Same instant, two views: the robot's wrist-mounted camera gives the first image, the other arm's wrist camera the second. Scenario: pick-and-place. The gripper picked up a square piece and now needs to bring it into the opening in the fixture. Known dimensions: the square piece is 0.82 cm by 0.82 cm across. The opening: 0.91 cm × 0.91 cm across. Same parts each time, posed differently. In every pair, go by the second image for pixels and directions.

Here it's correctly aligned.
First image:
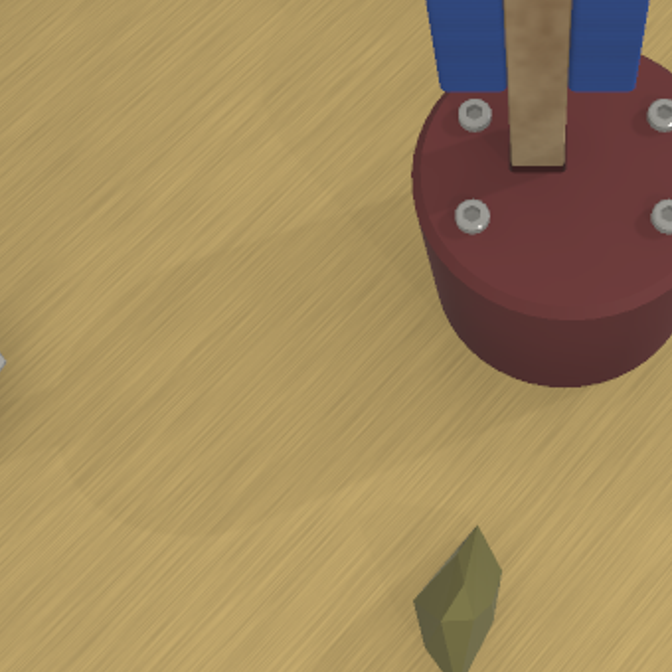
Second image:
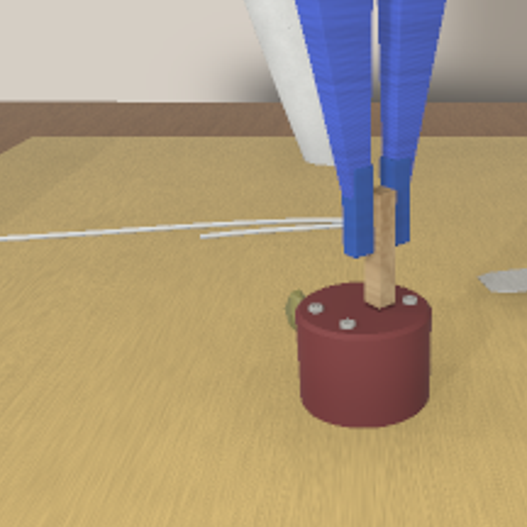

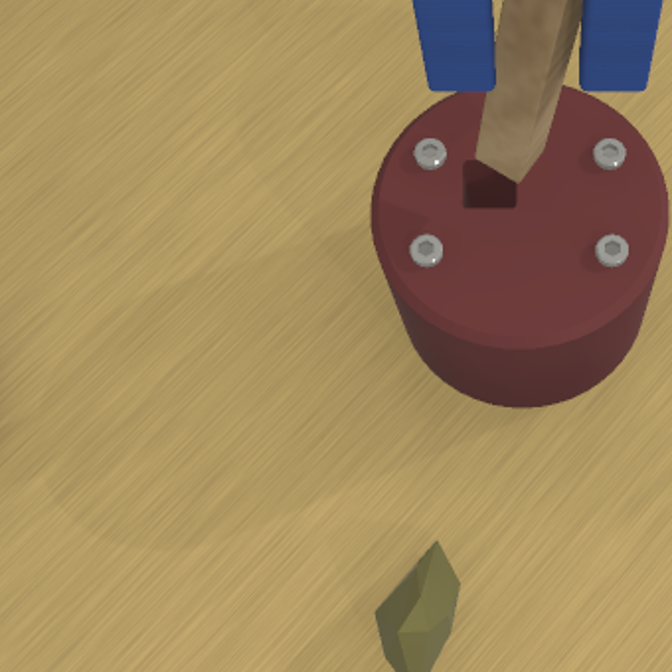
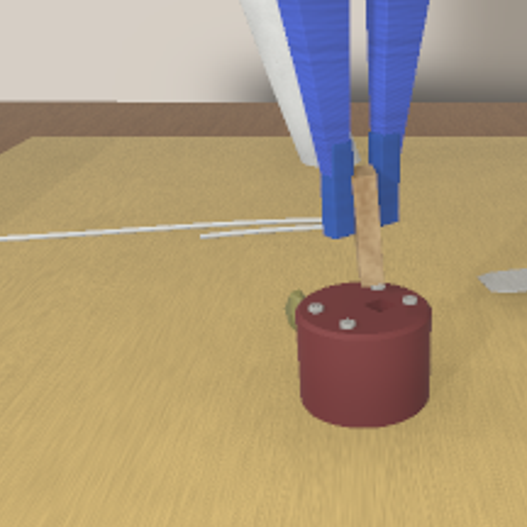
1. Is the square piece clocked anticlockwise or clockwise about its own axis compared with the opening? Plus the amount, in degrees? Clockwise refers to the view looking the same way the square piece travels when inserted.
31° clockwise

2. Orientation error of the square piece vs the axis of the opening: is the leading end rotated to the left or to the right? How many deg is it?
4° right

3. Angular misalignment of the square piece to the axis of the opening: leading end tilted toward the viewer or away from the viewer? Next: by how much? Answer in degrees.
10° away

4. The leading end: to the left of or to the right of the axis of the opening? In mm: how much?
3 mm left

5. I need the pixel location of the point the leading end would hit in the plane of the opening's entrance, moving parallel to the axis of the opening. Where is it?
(371, 307)

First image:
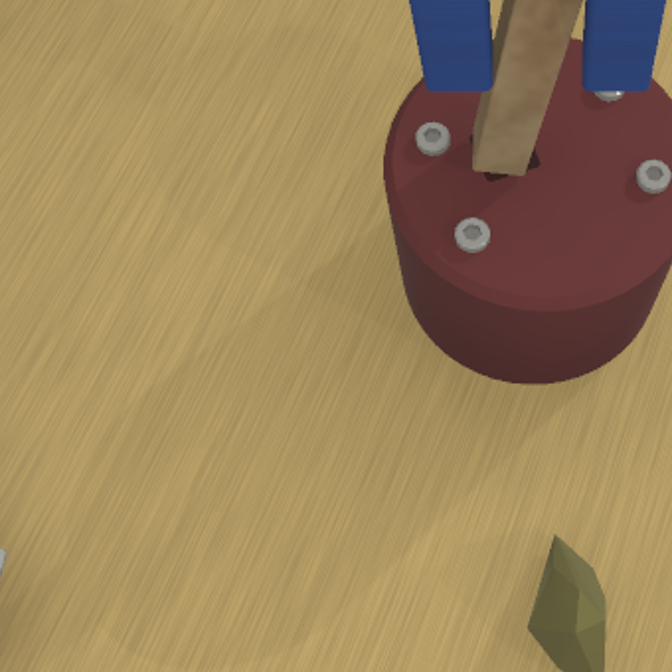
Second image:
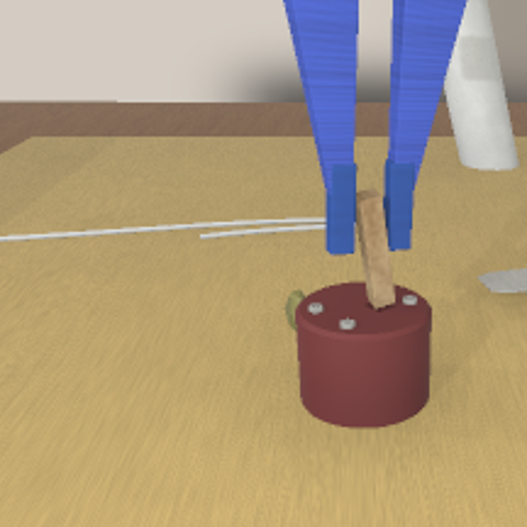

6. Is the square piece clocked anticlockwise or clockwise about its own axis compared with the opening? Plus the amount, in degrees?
21° clockwise

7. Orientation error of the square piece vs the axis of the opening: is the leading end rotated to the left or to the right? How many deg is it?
7° right

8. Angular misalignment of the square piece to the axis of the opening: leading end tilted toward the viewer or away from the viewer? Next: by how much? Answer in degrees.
6° away

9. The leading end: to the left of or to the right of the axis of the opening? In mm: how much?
1 mm right

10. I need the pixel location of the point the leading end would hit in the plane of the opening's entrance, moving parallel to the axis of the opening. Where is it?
(381, 303)

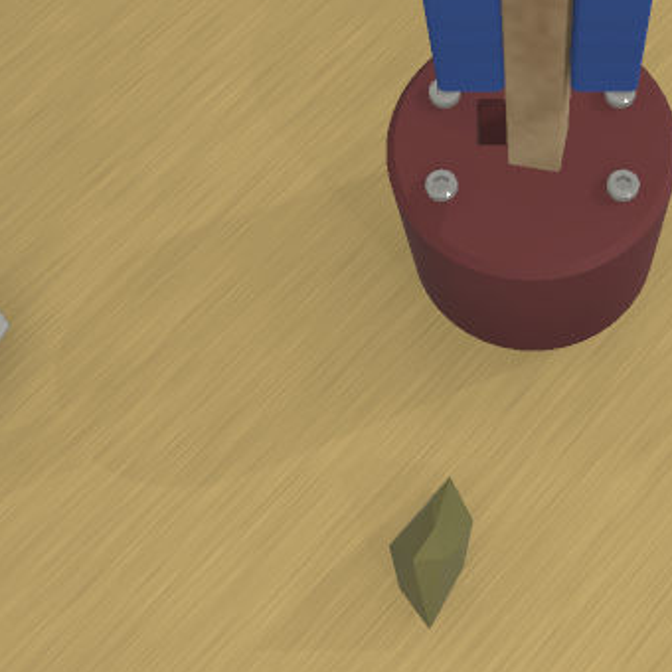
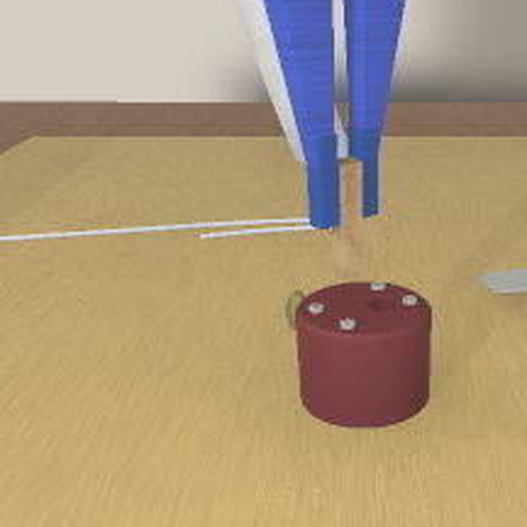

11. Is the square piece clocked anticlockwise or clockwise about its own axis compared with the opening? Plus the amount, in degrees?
10° clockwise

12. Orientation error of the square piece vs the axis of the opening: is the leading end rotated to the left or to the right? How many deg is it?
1° left

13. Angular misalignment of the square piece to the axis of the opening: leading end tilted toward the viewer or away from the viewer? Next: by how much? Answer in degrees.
1° away

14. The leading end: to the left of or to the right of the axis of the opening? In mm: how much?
12 mm left

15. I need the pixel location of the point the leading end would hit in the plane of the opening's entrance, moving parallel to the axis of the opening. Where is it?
(348, 300)
